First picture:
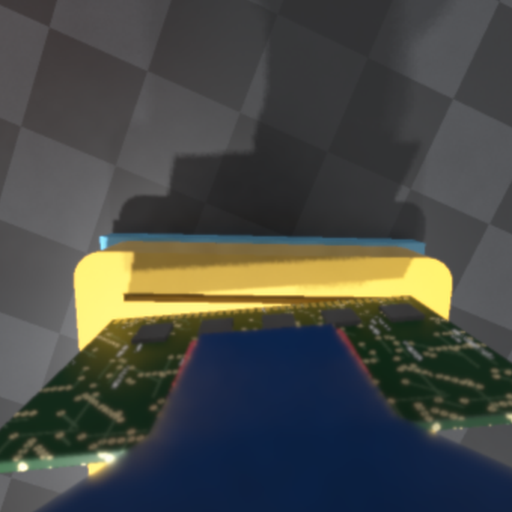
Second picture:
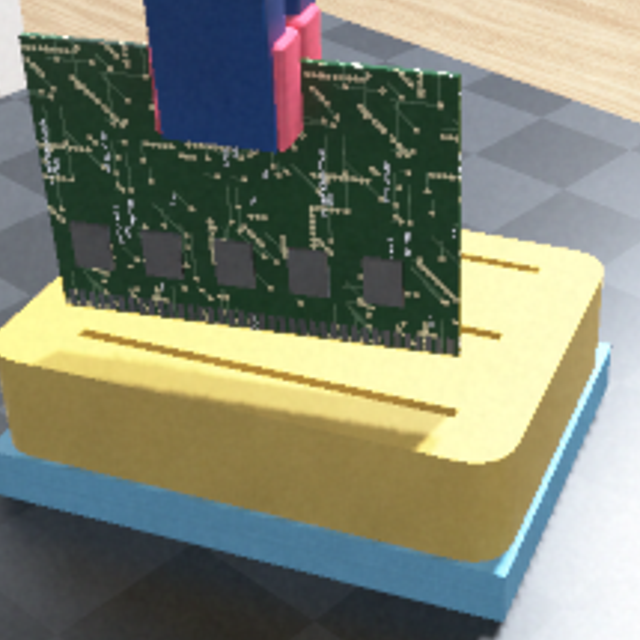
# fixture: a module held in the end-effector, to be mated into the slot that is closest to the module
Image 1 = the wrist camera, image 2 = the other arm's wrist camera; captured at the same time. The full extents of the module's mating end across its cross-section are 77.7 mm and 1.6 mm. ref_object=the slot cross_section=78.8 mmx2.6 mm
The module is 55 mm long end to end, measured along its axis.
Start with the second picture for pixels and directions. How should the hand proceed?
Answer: Turn the module 5° clockwise, as seen from its back end. Then slide it straight in.
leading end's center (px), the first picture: (263, 309)
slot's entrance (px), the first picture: (263, 299)
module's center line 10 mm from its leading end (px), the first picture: (265, 322)
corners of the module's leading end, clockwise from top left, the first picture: (119, 318), (403, 295), (403, 300), (120, 324)
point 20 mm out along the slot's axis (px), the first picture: (264, 322)
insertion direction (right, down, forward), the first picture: [-0.04, -0.20, 0.98]
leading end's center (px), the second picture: (258, 328)
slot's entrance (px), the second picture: (261, 371)
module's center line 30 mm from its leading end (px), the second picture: (245, 186)
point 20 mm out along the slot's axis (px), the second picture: (255, 282)
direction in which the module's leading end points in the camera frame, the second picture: [0.00, 0.85, 0.53]
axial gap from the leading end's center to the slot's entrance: 9.7 mm
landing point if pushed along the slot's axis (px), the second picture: (261, 371)
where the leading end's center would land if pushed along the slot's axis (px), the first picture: (263, 299)
